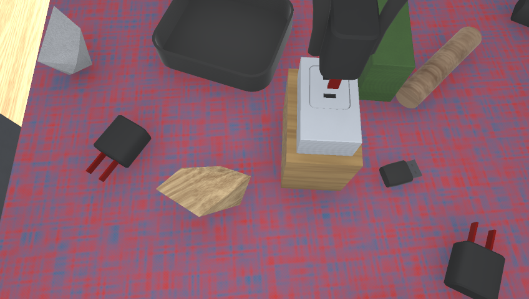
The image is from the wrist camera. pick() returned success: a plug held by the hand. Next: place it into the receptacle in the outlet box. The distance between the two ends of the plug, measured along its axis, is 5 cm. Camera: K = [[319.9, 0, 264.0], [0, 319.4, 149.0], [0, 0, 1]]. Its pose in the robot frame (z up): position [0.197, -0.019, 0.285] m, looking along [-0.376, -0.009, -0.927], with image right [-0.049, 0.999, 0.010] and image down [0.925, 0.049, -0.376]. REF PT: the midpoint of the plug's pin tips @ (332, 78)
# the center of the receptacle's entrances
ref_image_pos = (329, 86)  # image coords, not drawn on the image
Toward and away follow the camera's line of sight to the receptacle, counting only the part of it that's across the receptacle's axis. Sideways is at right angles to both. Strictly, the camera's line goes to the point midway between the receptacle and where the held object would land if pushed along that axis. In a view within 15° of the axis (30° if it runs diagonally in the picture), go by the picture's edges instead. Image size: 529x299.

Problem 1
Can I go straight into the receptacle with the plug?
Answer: Yes. It's lined up and straight, so slide it straight in.

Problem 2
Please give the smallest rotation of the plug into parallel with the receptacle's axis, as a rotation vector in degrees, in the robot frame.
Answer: [0, 0, 0]

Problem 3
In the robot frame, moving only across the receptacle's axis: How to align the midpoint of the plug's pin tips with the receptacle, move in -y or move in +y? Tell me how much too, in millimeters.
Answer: 0.1 mm +y

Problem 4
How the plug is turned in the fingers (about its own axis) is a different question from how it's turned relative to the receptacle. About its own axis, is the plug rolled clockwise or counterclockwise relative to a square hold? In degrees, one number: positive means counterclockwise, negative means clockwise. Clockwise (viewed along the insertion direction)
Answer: -4

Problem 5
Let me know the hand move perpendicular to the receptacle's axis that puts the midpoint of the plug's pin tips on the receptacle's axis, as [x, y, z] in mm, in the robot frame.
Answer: [-0.1, 0.1, 0.0]

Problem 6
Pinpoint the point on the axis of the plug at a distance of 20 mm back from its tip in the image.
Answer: (340, 56)

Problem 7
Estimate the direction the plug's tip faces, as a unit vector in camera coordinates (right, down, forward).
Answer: [-0.01, 0.38, 0.92]

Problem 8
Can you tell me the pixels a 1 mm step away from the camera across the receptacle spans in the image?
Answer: 1.4

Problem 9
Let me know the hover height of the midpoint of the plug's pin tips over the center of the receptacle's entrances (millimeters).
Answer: 8.3

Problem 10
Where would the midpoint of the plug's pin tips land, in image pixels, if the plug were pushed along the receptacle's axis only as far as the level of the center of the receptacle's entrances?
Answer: (329, 86)

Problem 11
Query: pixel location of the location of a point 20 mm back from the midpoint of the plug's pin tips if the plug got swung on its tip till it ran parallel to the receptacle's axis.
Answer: (340, 56)
